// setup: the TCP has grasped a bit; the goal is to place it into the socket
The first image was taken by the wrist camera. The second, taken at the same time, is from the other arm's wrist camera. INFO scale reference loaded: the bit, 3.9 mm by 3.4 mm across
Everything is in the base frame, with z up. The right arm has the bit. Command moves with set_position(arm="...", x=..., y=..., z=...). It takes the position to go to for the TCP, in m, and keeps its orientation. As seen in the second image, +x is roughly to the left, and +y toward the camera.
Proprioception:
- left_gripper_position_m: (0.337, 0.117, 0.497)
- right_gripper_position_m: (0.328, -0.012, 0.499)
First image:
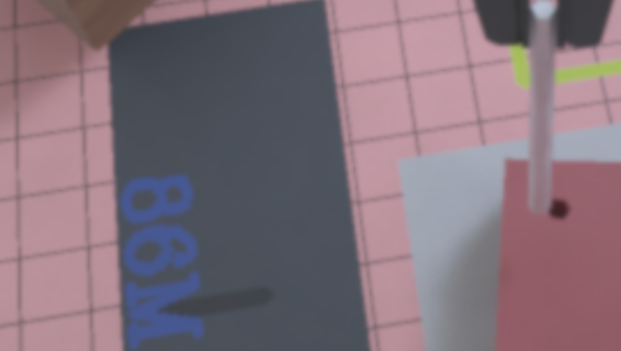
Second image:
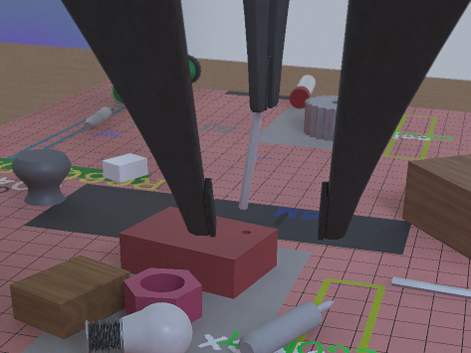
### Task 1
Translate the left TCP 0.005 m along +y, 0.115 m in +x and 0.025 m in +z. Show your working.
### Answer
Now at (0.337, 0.117, 0.497)
Move by (0.115, 0.005, 0.025)
x: 0.337 + 0.115 = 0.452
y: 0.117 + 0.005 = 0.122
z: 0.497 + 0.025 = 0.522
Answer: set_position(arm="left", x=0.452, y=0.122, z=0.522)
